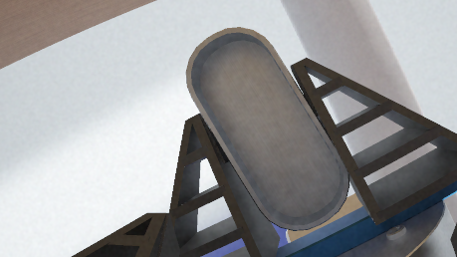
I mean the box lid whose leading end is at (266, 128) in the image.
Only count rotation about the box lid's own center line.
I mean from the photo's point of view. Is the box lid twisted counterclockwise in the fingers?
Yes
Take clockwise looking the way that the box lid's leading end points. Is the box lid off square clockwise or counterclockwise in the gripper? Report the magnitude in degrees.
4° clockwise
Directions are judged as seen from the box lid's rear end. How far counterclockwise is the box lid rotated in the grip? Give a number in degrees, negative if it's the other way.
-4
